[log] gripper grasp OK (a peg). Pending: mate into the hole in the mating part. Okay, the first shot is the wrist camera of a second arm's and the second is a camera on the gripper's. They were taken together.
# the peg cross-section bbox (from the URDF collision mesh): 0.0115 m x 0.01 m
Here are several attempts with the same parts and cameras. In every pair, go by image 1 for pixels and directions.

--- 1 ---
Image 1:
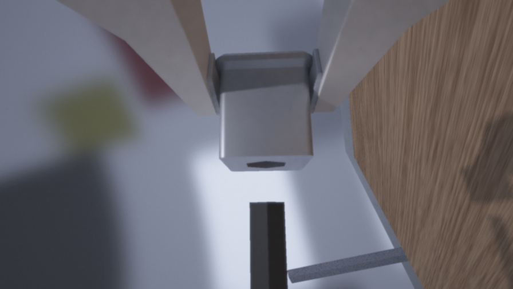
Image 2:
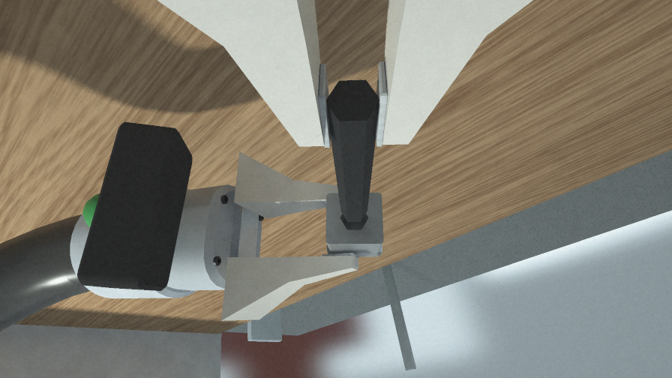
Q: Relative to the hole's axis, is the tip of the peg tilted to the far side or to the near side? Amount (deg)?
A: 0°
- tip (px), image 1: [266, 202]
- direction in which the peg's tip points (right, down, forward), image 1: [-0.01, -0.97, 0.23]

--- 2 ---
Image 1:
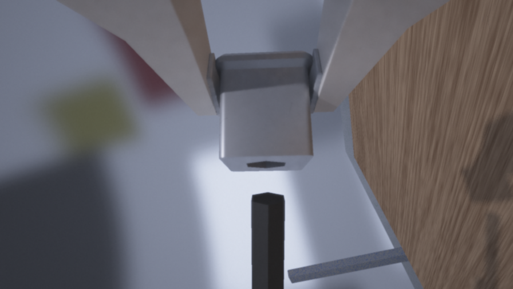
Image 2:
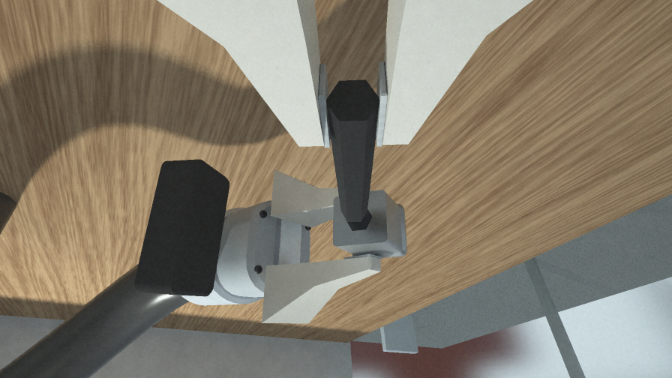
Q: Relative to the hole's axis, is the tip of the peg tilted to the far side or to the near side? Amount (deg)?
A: near side, 22°
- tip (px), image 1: [268, 198]
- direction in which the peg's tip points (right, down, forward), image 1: [-0.01, -0.99, -0.16]

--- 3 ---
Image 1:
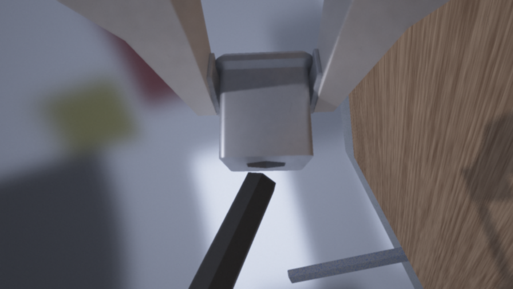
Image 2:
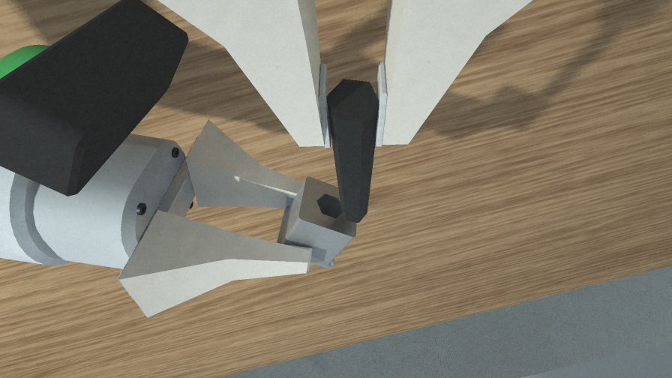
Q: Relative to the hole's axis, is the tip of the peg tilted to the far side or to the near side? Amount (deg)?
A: far side, 26°
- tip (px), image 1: [261, 181]
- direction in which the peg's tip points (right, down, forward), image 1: [0.39, -0.73, 0.56]

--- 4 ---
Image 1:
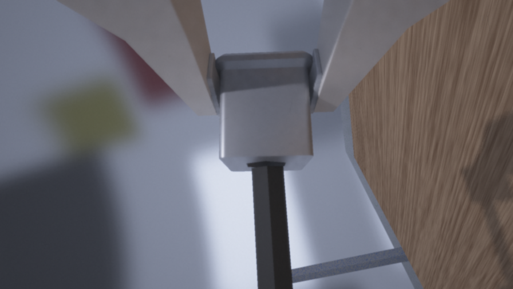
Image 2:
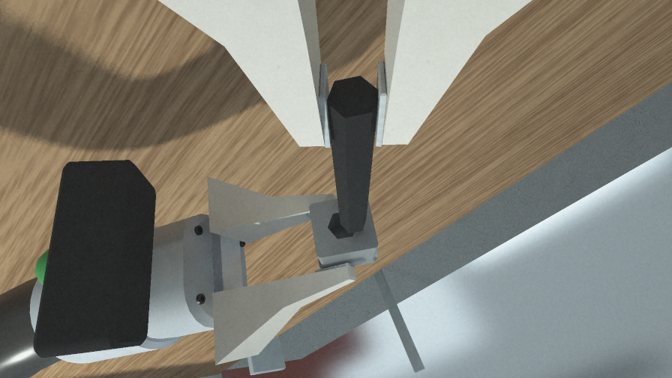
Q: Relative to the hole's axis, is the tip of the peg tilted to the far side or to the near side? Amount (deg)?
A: near side, 1°
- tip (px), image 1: [267, 168]
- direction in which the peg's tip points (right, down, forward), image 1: [-0.05, -0.97, 0.22]

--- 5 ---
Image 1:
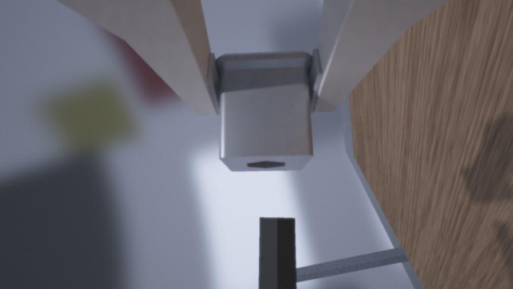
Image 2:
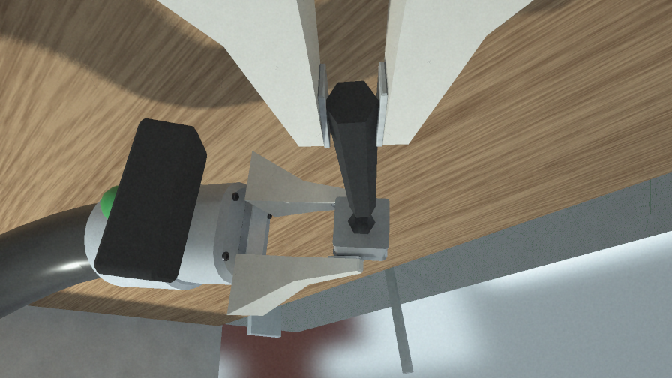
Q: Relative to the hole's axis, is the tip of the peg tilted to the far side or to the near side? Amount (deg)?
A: far side, 3°
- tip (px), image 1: [277, 217]
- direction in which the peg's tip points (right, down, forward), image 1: [0.02, -0.96, 0.27]

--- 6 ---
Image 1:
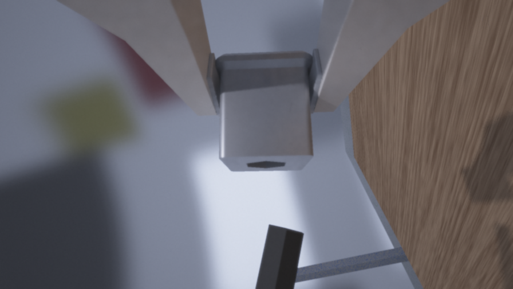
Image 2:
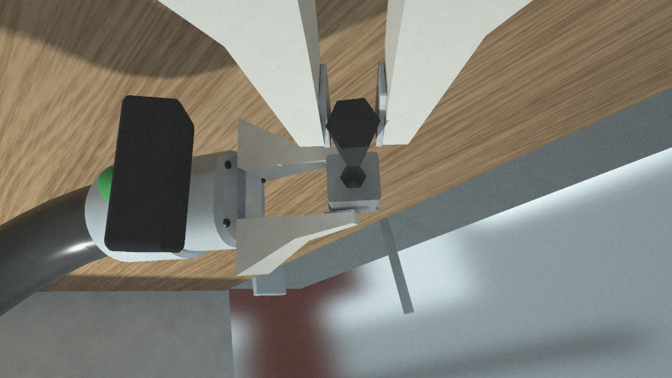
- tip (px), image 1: [285, 228]
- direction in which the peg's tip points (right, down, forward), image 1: [0.23, -0.95, 0.22]
